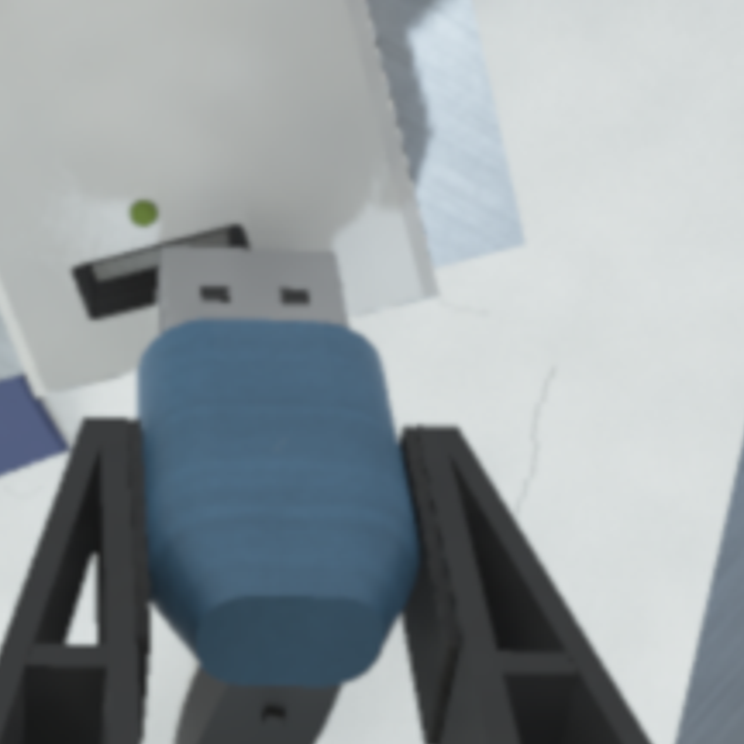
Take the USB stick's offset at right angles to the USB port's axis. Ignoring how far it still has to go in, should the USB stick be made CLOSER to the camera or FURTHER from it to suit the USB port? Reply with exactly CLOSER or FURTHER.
FURTHER
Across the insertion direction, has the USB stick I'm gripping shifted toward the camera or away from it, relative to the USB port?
It has shifted toward the camera.
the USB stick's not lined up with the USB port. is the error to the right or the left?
to the right
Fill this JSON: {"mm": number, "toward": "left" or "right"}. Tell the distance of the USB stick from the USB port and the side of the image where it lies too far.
{"mm": 6, "toward": "right"}
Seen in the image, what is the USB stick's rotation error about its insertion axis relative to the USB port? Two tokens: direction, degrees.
clockwise 20
